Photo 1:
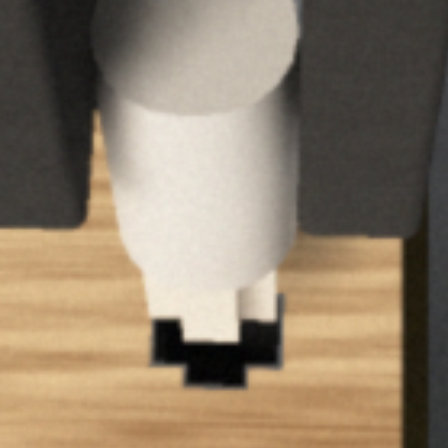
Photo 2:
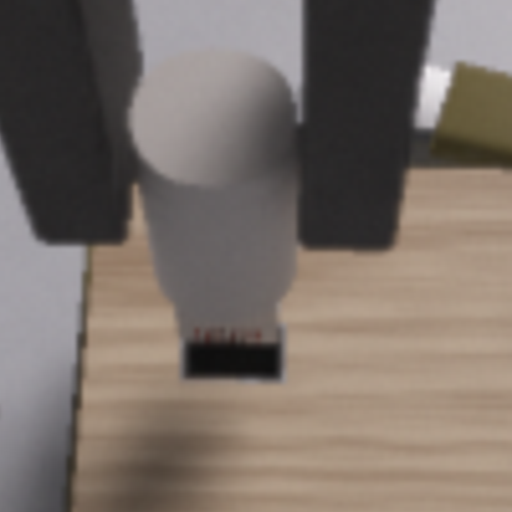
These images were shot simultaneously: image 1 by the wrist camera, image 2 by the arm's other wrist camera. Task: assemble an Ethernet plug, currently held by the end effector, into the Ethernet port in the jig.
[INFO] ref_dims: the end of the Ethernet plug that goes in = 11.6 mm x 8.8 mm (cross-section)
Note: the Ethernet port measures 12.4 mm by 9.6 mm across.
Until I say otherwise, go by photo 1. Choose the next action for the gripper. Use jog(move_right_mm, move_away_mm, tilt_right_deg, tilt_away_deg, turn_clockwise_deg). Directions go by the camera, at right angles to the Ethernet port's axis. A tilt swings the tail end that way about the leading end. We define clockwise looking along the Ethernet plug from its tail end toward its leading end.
jog(0.0, 0.2, 0, 0, 0)
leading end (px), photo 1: (214, 287)
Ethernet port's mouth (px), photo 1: (217, 330)
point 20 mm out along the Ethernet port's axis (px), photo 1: (210, 245)
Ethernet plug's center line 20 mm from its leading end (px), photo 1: (206, 191)
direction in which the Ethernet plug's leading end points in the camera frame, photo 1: [0.02, 0.36, 0.93]
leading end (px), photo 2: (230, 315)
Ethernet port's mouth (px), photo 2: (233, 351)
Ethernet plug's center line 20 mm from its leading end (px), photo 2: (224, 241)
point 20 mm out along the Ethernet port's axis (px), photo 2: (228, 285)
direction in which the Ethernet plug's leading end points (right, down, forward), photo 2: [0.02, 0.36, 0.93]
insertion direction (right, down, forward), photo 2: [0.01, 0.36, 0.93]
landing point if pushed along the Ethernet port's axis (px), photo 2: (232, 350)
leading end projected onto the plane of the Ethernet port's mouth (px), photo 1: (217, 331)
